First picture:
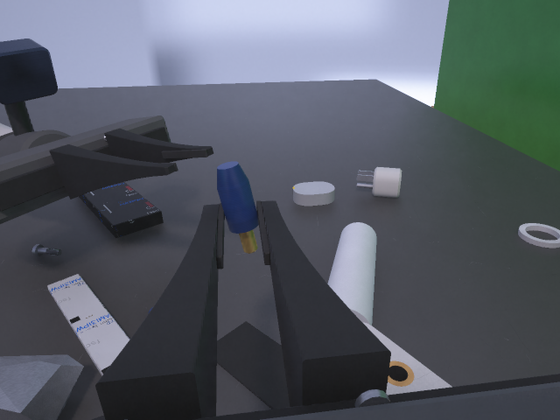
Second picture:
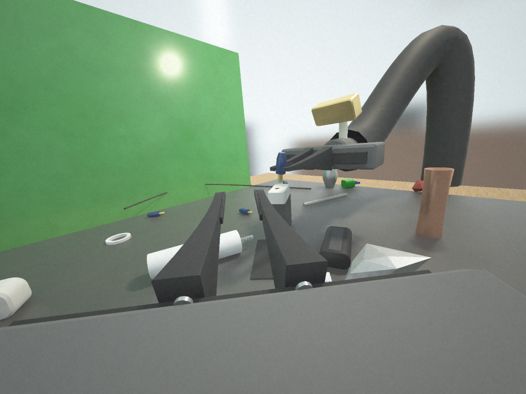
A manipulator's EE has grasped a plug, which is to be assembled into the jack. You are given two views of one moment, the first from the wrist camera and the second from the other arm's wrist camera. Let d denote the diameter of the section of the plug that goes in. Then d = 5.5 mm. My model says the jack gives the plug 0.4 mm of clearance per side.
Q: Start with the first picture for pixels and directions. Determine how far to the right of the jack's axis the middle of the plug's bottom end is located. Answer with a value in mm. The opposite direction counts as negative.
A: -51

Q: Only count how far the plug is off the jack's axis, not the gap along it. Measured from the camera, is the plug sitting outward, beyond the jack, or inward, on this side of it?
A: Outward

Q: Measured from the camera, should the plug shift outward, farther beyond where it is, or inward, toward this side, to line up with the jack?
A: Inward

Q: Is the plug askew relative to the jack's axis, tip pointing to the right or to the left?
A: right

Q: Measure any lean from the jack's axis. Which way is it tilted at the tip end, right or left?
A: right
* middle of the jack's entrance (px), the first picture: (397, 373)
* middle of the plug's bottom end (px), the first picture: (251, 250)
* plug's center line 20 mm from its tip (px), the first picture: (238, 203)
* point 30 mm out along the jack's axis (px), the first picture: (409, 296)
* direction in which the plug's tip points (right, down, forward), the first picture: [0.19, 0.88, 0.43]
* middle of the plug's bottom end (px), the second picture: (280, 182)
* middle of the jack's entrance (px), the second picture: (277, 188)
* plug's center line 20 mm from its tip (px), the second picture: (281, 165)
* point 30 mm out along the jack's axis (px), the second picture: (276, 168)
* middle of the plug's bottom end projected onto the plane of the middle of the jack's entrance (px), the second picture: (280, 199)
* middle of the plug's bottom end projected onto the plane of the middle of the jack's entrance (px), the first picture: (254, 296)
